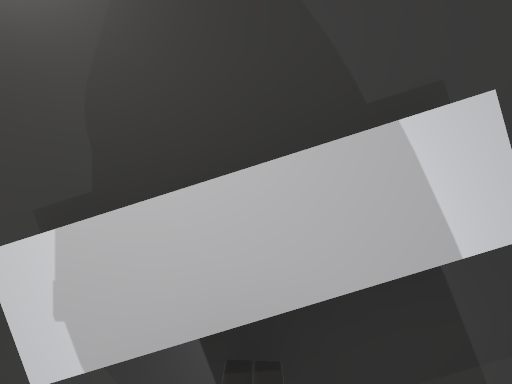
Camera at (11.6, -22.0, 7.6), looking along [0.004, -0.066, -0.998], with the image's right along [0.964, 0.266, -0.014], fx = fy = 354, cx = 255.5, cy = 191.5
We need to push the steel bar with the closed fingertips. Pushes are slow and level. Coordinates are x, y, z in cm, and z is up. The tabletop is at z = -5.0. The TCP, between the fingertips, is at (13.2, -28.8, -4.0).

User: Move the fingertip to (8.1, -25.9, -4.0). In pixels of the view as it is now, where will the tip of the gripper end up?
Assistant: (129, 255)

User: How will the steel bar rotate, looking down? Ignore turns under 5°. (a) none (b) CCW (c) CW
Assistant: c

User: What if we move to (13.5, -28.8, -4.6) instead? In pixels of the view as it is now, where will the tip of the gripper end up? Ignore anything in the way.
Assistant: (262, 367)

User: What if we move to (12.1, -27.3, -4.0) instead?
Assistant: (232, 327)

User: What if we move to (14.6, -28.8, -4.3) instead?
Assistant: (293, 382)
